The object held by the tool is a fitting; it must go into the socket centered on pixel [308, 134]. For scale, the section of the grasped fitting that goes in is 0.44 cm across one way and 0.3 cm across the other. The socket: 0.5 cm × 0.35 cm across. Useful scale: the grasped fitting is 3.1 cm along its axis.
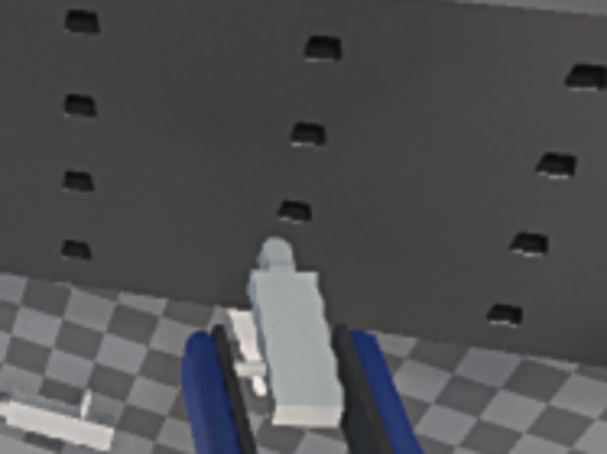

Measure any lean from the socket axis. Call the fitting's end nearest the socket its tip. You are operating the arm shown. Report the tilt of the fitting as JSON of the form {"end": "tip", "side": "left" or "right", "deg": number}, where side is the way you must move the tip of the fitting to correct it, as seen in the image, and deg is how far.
{"end": "tip", "side": "right", "deg": 12.1}
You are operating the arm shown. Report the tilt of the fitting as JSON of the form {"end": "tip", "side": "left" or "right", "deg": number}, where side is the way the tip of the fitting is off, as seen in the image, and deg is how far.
{"end": "tip", "side": "left", "deg": 12.1}
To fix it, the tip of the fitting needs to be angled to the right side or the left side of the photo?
It needs to be angled to the right side.
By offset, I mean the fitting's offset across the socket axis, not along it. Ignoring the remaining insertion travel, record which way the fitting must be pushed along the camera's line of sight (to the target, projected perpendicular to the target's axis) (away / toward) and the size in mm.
Toward, 7.3 mm
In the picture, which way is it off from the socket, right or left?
left
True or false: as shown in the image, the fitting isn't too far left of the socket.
False
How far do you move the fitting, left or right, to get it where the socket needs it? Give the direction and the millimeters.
2.7 mm right
